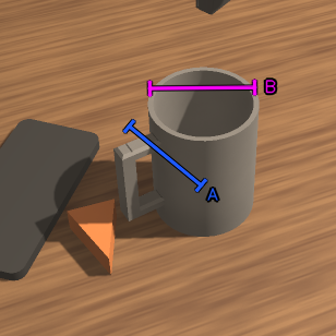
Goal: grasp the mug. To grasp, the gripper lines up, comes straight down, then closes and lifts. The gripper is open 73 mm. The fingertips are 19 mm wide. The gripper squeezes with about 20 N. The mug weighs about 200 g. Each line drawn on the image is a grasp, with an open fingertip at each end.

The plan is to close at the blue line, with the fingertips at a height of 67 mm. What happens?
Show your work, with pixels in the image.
Open fingertips: [129, 126] and [201, 185]
Way in: clear.
The fingers overlap it by 26 mm from their tips.
Width at the pads: 49 mm
Once gripped, the pads press on it head-on.
Weight: about 200 g
Center of mass: [196, 162], 26 mm horizontally from the middle of where it's gripped
The pads can hold that.
Answer: It's held firmly, and lifts cleanly.
